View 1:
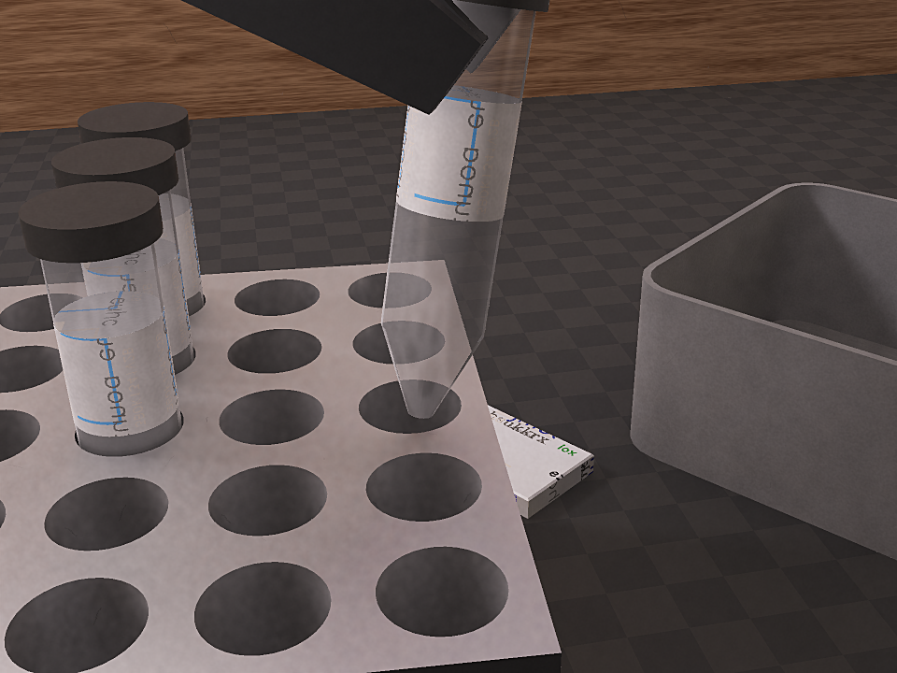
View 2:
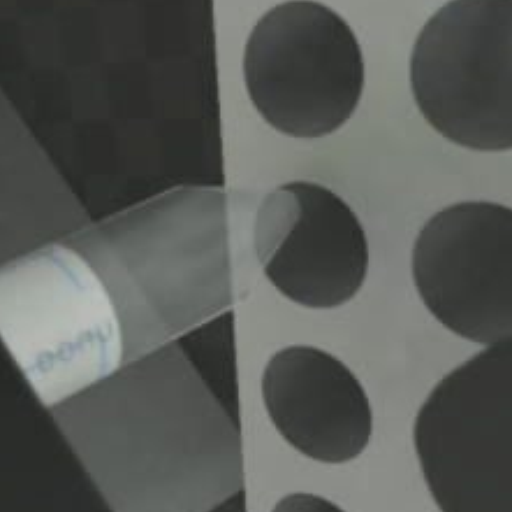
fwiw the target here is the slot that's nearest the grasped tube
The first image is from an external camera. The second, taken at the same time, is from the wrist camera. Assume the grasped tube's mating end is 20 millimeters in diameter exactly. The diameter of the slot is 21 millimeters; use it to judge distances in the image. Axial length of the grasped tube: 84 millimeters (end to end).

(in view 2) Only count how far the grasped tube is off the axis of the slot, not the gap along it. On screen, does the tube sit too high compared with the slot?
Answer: Yes

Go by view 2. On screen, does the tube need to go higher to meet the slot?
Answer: No

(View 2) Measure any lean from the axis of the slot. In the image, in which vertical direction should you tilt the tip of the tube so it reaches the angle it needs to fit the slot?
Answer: Down

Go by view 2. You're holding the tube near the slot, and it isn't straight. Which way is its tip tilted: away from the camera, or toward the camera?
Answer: toward
